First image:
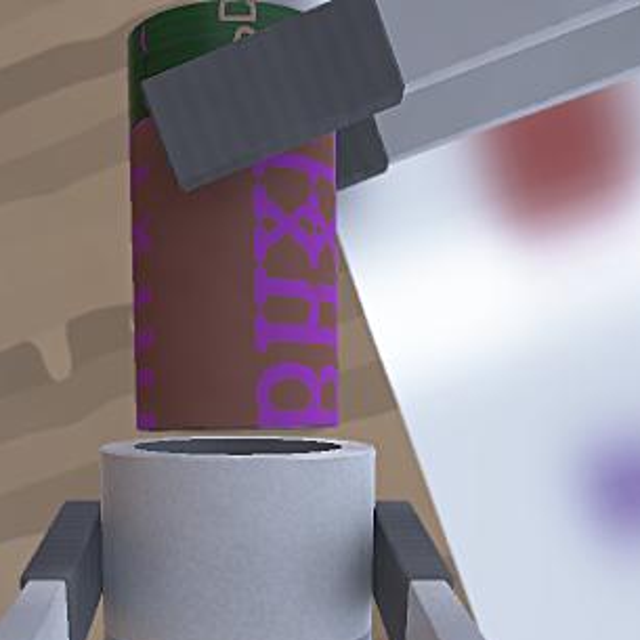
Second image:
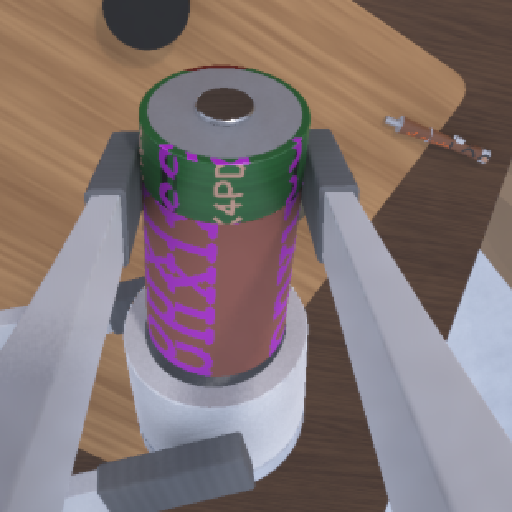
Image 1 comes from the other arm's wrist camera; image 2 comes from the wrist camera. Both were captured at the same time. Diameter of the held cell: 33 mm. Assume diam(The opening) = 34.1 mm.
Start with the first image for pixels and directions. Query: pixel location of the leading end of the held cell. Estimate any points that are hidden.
(238, 430)
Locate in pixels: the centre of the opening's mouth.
(237, 445)
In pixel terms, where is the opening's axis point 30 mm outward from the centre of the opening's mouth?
(237, 257)
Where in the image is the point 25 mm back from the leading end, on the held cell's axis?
(235, 275)
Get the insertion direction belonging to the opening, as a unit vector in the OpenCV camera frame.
[0.00, 0.99, 0.13]
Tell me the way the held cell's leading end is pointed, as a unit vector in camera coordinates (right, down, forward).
[0.02, 1.00, 0.06]
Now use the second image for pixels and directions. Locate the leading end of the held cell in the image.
(216, 317)
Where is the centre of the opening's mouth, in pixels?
(215, 324)
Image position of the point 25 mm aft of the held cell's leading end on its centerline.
(219, 243)
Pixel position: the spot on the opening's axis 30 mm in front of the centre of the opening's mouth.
(209, 237)
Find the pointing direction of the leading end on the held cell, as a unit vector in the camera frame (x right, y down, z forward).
[-0.04, 0.82, 0.58]
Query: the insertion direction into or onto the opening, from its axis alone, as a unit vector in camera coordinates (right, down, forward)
[0.02, 0.80, 0.60]
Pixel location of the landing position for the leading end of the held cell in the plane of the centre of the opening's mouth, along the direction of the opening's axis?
(216, 324)
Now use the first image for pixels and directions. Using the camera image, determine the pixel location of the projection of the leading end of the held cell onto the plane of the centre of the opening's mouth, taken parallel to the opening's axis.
(238, 445)
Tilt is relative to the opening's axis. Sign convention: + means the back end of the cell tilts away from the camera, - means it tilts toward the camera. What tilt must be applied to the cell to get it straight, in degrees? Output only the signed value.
-4
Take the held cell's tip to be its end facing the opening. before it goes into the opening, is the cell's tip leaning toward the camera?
yes
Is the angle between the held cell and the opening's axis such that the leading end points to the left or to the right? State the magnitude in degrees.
1° right
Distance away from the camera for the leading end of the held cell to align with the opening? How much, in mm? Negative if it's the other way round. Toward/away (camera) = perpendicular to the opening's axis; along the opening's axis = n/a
0
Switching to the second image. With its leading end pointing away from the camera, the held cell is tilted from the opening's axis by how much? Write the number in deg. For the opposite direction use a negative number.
-1
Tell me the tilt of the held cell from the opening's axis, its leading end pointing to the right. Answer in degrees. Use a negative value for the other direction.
-4
